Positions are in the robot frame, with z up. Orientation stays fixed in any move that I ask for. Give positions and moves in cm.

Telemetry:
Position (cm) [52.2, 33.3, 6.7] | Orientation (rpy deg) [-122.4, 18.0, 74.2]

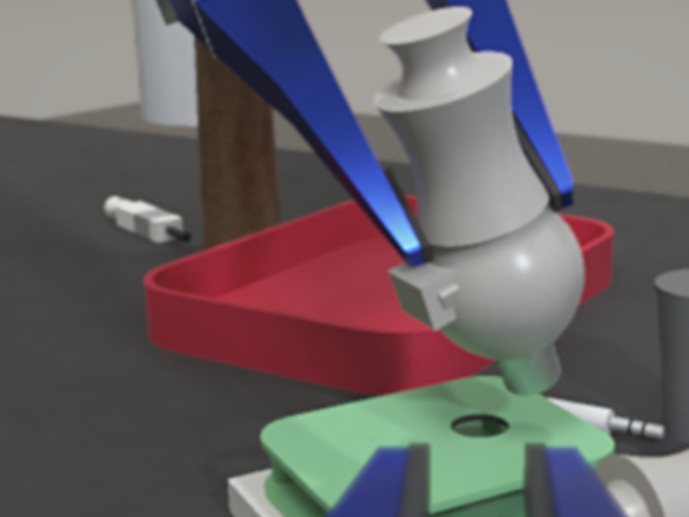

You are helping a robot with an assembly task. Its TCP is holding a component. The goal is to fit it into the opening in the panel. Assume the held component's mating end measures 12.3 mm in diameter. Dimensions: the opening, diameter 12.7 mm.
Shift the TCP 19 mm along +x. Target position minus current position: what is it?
[1.9, 0.0, 0.0]
